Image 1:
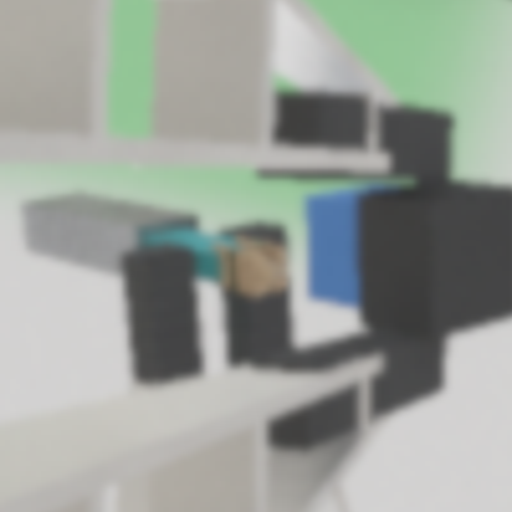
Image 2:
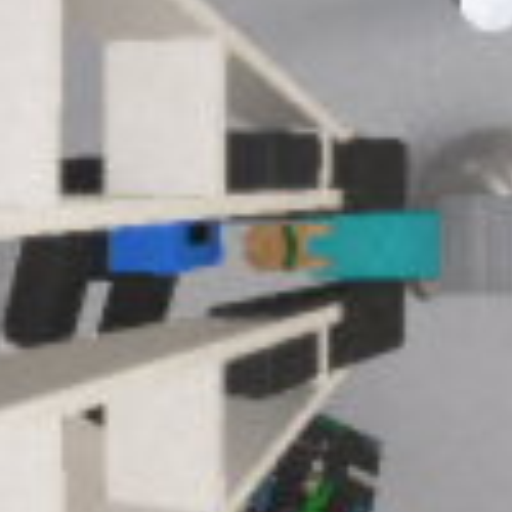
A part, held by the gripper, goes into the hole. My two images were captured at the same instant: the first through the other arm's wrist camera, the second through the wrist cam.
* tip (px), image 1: [280, 273]
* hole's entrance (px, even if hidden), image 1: [344, 240]
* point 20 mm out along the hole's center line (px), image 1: [250, 225]
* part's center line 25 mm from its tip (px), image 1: [180, 250]
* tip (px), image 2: [247, 247]
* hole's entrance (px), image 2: [199, 219]
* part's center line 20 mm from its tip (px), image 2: [387, 244]
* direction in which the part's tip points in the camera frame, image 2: [-0.94, 0.00, 0.35]
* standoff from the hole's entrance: 10.0 mm
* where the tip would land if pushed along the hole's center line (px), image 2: [181, 244]
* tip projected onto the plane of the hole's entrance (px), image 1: [328, 283]
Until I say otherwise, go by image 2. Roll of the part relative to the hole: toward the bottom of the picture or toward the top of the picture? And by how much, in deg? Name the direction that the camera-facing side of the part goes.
Hard to tell from this view: somewhere between 7° up and 22° down. A closer look or another angle would help.
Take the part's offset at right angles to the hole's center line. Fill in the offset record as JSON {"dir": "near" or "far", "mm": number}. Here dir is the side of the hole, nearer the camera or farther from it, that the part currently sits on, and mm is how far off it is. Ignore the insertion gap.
{"dir": "near", "mm": 5.1}
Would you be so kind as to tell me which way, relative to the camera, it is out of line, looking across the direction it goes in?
Toward the camera
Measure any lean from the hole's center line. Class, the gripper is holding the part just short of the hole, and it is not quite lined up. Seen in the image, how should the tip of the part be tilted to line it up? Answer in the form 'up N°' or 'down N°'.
up 3°
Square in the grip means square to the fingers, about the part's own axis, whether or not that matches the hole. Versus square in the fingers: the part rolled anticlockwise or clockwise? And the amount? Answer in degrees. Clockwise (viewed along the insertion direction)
Can't tell exactly from this view: probably between 3° clockwise and 26° anticlockwise. A closer look or another angle would help.
